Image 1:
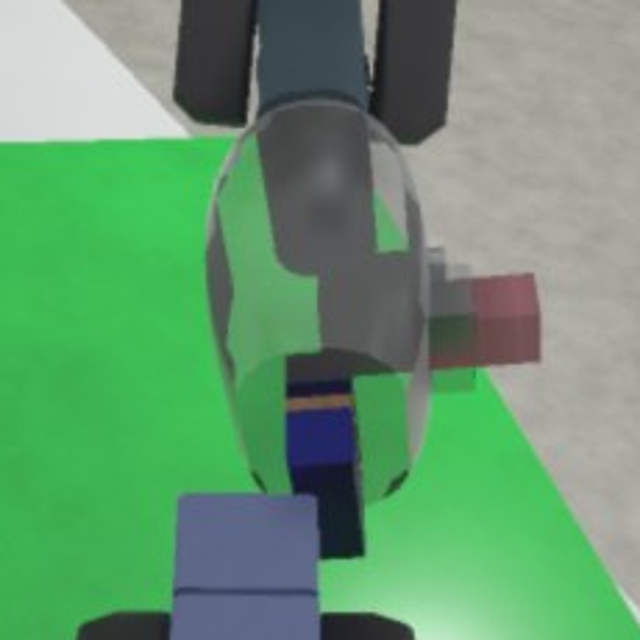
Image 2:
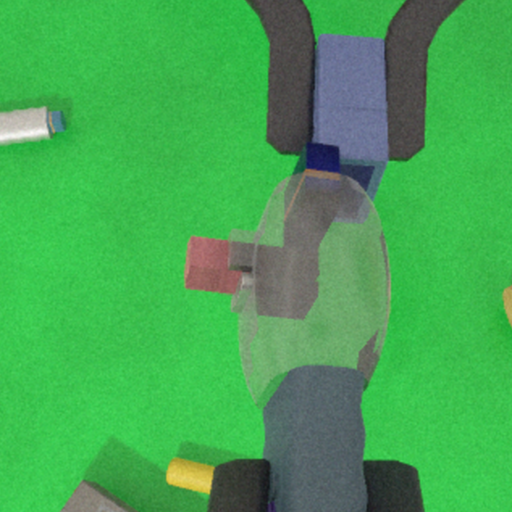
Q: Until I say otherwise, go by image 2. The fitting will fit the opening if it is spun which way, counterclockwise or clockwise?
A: counterclockwise

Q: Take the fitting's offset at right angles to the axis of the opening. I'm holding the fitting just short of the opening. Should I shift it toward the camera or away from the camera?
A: I should shift it away from the camera.

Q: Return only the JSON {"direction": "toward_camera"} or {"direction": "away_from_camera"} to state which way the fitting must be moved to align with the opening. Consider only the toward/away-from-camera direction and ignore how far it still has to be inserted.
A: {"direction": "away_from_camera"}

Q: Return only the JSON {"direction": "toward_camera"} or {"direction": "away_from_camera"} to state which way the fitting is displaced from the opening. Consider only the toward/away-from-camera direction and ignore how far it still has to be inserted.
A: {"direction": "toward_camera"}

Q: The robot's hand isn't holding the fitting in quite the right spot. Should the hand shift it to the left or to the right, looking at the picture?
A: It should shift it to the right.

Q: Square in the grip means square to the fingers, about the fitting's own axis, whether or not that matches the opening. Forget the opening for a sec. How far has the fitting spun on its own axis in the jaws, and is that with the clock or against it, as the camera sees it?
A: 15.1 degrees with the clock
